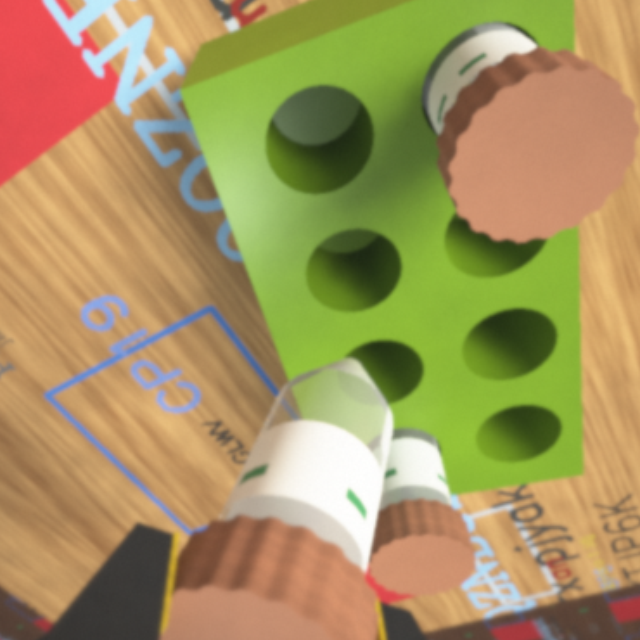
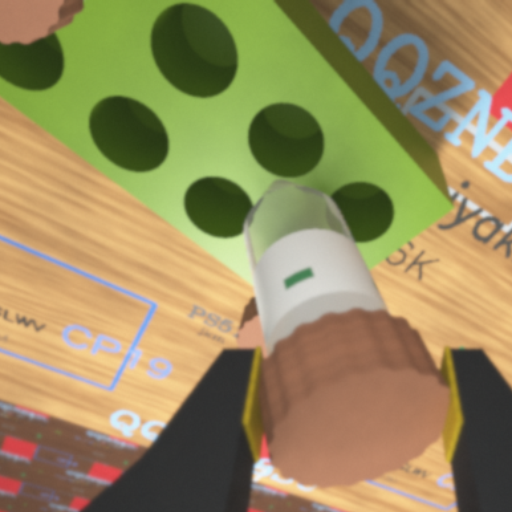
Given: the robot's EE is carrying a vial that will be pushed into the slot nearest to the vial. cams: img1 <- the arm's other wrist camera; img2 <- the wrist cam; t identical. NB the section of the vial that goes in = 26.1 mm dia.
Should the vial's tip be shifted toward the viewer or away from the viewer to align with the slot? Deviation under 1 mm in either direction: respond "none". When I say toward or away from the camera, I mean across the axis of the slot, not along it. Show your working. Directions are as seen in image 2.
Image 2: tip at (279, 189), slot at (286, 142)
Image 1: tip at (348, 369), slot at (353, 272)
Let g be the gap along the axis, d the offset away from image 2's camera, and s the offset to the right in image 2
s ≈ 1.6 mm
In image 2 it looks 13.4 mm out along the axis: 0.39 g + 0.92 d - 0.01 s = 13.4
In image 1 it looks 23.4 mm out along the axis: 0.5 g - 0.49 d - 0.71 s = 23.4
Solving: g = 44.8 mm, d = -4.4 mm
Final answer: Away
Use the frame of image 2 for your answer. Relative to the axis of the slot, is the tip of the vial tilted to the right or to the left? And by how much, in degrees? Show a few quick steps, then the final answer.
Tip at (279, 189)
50 mm back along its center line: (315, 295)
If it were straight, that would be at (254, 296)
The difference has a component of 59.4 px to the right
At about 4.54 px/mm, that's 59.4 / 4.54 = 13.1 mm
Its back end leans asin(13.1 / 50) = 15° that way, so its tip points to the left
Final answer: Left, 15°
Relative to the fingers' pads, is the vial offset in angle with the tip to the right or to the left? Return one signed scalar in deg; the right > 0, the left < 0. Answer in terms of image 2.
-16
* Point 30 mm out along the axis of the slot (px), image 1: (361, 329)
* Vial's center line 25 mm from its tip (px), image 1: (330, 424)
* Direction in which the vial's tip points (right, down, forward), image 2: [-0.27, -0.66, 0.71]
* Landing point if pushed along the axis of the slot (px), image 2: (293, 132)
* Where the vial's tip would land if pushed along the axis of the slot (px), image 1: (338, 278)
